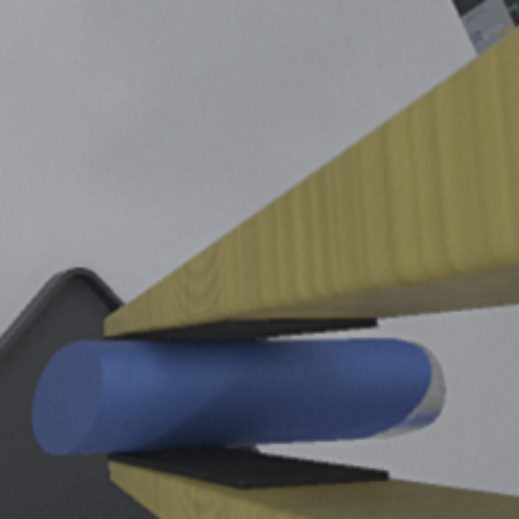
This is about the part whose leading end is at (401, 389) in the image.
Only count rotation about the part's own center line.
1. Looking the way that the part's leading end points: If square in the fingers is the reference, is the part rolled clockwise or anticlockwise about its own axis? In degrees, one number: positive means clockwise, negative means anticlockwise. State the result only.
-13.3

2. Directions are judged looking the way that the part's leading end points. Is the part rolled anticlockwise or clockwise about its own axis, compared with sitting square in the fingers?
anticlockwise

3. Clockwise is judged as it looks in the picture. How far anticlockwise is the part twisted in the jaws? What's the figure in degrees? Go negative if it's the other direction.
13.3
